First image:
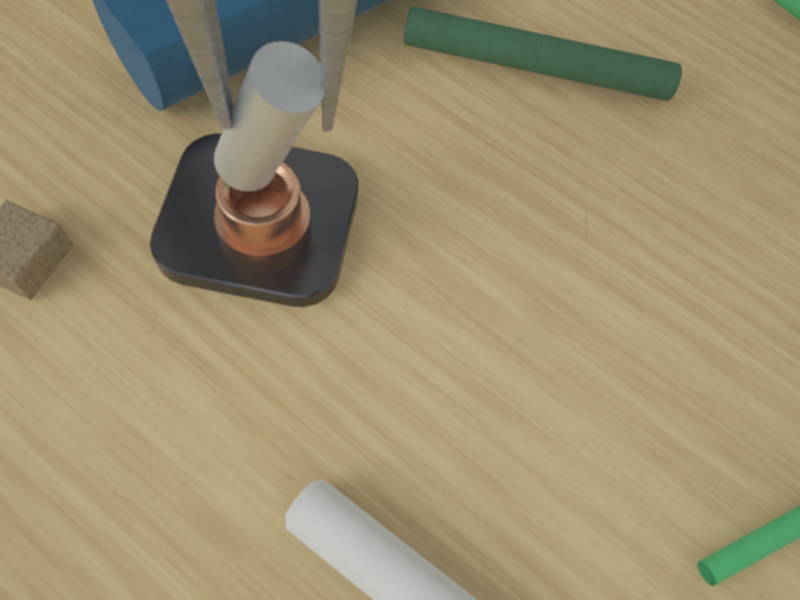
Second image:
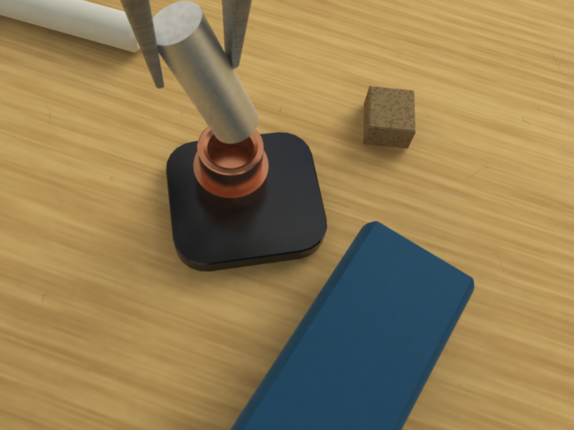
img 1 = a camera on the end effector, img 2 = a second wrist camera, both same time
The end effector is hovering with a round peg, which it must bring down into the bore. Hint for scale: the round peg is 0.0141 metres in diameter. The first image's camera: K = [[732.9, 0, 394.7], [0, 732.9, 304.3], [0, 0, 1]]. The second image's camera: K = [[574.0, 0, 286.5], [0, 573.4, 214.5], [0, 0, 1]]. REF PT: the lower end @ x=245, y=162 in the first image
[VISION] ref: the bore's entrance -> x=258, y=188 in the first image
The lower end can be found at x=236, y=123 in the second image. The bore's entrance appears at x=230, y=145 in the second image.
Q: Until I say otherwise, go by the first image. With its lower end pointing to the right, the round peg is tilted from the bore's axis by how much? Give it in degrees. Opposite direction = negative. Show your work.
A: Lower end at x=245, y=162
30 mm back along its center line: x=276, y=101
If it were straight, that would be at x=228, y=69
The difference has a component of 42.1 px to the right
At about 5.24 px/mm, that's 42.1 / 5.24 = 8.0 mm
Its top leans asin(8.0 / 30) = 15° that way, so its lower end points to the left
Answer: -15
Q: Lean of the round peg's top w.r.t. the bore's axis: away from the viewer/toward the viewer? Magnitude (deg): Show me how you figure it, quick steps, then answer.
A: Lower end at x=245, y=162
30 mm back along its center line: x=276, y=101
If it were straight, that would be at x=228, y=69
The difference has a component of 30.2 px toward the viewer
At about 4.07 px/mm, that's 30.2 / 4.07 = 7.4 mm
Its top leans asin(7.4 / 30) = 14° that way, so its lower end points away from the viewer
Answer: toward, 14°
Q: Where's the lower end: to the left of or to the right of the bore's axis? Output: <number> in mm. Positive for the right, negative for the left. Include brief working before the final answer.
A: Lower end at x=245, y=162, bore at x=258, y=188
Gap along the axis ≈ 10.9 mm
Pushed straight in, it lands at x=250, y=189
Its miss has a component of 7.7 px to the left
Scale that way ≈ 4.17 px/mm
Offset = 7.7 / 4.17 = 1.8 mm
Answer: -1.8
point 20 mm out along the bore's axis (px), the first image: x=249, y=137
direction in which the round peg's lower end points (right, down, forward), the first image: [-0.38, 0.22, 0.90]
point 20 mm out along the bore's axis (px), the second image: x=229, y=106
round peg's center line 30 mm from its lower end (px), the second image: x=191, y=50
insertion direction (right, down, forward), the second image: [-0.07, 0.43, 0.90]
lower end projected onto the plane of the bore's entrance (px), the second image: x=236, y=143
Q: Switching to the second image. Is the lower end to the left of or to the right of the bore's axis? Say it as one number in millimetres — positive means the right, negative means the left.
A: 1.8
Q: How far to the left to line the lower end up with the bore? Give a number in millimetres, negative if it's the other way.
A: 1.8
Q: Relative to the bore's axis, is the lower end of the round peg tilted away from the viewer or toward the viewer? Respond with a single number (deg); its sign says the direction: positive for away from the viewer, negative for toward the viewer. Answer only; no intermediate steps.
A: -5
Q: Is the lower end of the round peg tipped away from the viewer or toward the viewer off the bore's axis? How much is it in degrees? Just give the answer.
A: toward, 5°
